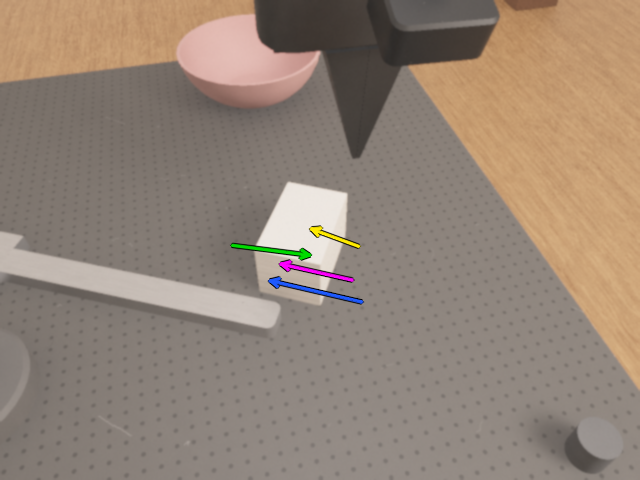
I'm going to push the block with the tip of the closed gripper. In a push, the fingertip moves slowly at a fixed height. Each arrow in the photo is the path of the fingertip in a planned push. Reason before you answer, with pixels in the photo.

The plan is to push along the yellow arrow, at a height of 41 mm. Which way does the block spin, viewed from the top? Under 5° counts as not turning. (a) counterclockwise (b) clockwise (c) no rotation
Center of mass: [303, 242]
Path: [358, 246] to [311, 229]
Looking along the push, its line passes 1 mm right of the center of mass.
That leaves almost no lever to turn it.
Answer: c
